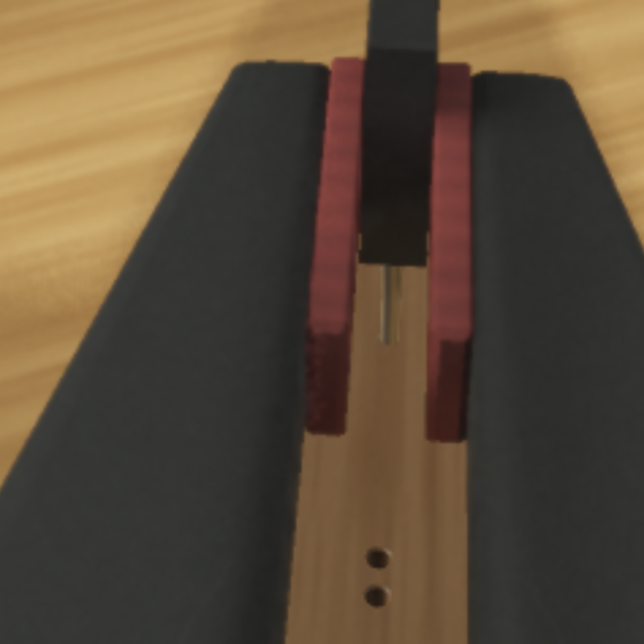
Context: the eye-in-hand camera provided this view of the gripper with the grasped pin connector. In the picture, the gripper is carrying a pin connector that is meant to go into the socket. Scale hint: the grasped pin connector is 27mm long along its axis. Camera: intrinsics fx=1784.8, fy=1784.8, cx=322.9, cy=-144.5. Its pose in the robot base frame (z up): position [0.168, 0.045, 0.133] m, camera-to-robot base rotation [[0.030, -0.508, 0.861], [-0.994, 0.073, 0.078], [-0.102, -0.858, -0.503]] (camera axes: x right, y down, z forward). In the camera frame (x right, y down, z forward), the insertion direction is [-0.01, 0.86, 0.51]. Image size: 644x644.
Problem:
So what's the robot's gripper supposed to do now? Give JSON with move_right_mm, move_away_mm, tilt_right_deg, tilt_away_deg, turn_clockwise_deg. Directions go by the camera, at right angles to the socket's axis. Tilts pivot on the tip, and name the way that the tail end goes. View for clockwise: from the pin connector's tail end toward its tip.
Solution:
{"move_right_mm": -0.1, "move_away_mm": -0.1, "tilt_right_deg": 0, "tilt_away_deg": 0, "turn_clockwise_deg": 0}
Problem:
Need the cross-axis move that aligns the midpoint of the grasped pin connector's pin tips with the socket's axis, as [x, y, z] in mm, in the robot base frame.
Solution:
[-0.1, 0.1, 0.0]
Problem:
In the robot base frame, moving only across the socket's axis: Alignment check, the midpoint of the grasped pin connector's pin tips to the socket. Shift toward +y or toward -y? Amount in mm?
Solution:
0.1 mm +y
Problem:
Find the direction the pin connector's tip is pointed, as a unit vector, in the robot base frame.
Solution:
[0.00, 0.11, -0.99]
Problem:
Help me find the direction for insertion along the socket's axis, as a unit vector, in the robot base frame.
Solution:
[0.00, 0.11, -0.99]
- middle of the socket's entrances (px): (378, 576)
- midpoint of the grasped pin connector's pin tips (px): (390, 319)
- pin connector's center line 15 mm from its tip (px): (397, 155)
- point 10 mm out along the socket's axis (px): (382, 490)
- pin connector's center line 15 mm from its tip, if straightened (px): (397, 156)
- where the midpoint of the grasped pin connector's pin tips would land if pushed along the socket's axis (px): (379, 575)
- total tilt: 0°
